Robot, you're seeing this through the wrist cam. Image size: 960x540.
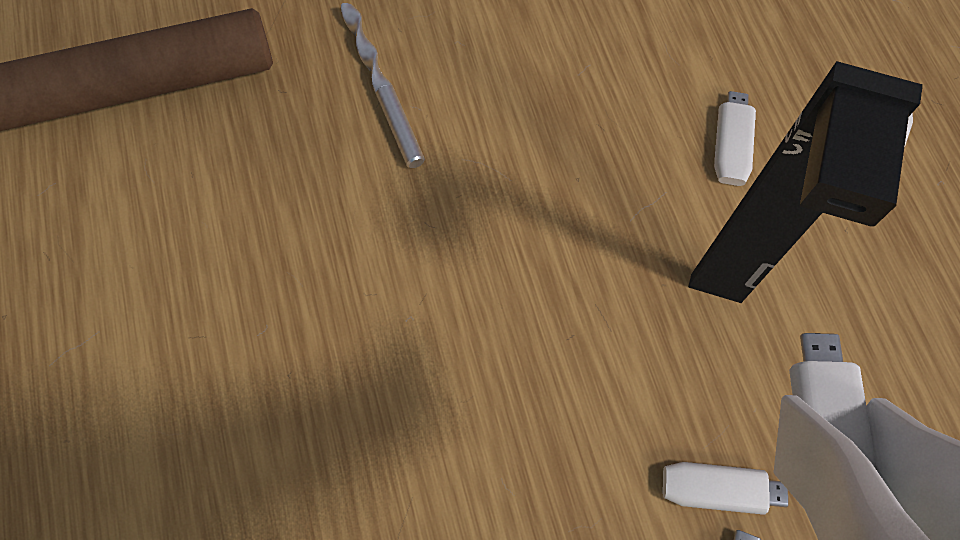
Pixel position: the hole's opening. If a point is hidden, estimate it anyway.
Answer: (846, 205)
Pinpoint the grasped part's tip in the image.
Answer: (819, 334)
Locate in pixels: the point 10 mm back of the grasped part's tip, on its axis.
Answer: (826, 380)
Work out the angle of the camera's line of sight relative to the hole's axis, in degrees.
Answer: 58
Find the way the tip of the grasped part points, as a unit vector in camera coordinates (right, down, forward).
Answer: [0.02, -0.91, 0.41]
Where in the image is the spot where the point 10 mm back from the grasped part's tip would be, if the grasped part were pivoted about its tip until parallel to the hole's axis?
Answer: (812, 378)
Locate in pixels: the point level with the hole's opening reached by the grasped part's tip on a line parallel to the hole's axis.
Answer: (839, 213)
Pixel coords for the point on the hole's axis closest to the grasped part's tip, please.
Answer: (826, 328)
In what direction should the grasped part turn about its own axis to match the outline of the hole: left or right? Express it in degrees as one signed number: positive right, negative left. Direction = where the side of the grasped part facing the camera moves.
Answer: 0
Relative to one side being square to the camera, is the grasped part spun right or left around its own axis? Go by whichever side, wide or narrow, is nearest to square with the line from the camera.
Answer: Right
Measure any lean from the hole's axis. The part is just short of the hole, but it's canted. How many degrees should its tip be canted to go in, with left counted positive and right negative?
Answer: -16°
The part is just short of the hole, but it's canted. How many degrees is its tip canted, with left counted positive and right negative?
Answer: +16°
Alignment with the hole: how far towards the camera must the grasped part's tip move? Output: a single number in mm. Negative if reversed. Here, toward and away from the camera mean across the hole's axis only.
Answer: 3.8
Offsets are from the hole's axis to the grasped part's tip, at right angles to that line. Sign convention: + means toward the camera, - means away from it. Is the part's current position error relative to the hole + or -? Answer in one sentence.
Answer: The error is -.
